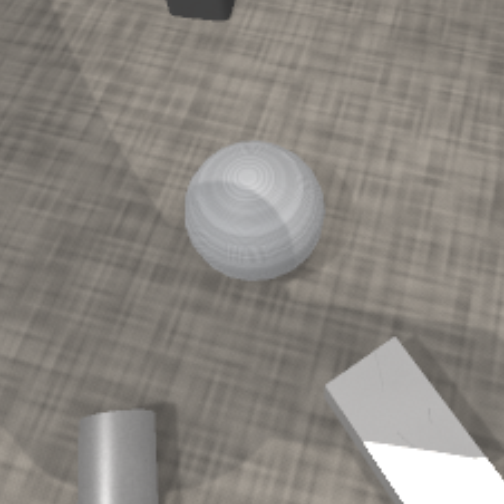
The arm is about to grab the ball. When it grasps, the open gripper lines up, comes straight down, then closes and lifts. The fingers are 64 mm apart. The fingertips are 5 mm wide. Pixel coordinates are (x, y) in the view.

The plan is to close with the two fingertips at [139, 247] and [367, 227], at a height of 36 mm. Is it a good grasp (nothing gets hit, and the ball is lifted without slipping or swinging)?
No
